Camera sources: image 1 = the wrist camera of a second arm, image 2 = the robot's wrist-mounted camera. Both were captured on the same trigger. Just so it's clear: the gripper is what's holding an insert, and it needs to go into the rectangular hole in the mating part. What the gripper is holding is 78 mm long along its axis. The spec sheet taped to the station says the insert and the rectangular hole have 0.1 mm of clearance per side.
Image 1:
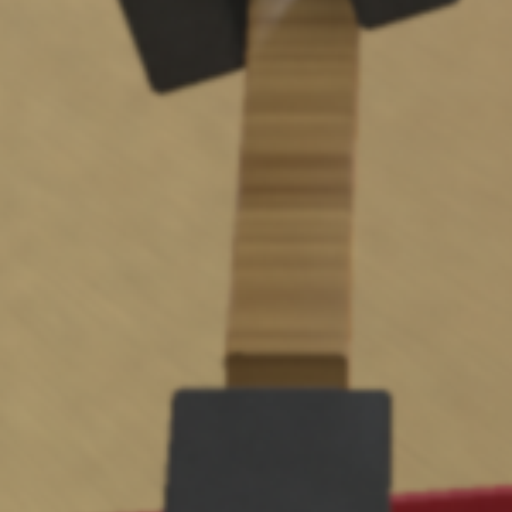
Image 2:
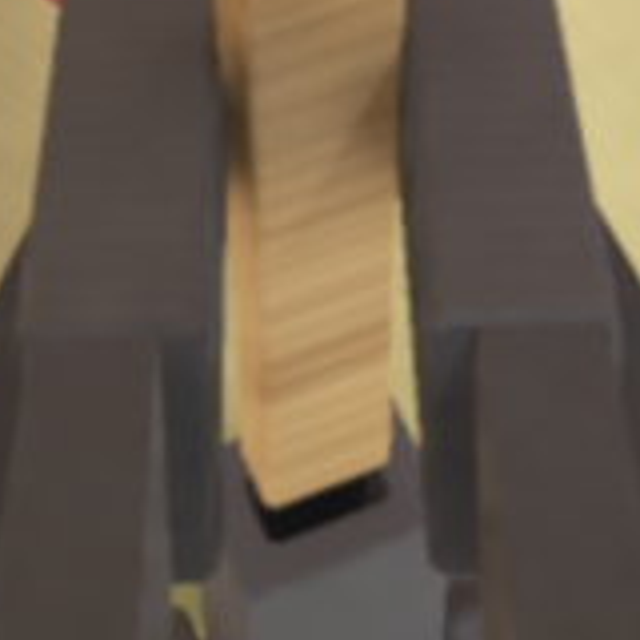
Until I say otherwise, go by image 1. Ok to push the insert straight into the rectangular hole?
Yes. It's lined up and straight, so slide it straight in.

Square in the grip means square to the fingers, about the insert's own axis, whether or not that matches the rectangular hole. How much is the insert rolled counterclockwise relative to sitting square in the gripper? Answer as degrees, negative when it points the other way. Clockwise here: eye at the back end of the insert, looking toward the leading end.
+21
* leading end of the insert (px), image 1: (286, 377)
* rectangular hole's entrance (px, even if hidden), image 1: (284, 437)
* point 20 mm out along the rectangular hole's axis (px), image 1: (293, 221)
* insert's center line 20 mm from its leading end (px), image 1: (297, 168)
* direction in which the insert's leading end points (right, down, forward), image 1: [-0.05, 0.80, -0.59]
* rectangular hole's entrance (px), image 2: (316, 488)
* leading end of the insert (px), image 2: (315, 450)
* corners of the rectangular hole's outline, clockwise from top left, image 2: (239, 478), (362, 429), (394, 498), (269, 548)
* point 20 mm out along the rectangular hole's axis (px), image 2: (312, 342)
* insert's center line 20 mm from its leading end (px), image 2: (313, 295)
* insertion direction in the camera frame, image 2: [0.01, 0.59, 0.80]
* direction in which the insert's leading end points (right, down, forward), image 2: [0.00, 0.60, 0.80]
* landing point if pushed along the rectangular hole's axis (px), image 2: (316, 487)
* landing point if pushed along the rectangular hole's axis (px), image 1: (284, 438)

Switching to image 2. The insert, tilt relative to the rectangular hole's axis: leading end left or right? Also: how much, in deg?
0°

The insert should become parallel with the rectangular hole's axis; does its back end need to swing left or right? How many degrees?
0°
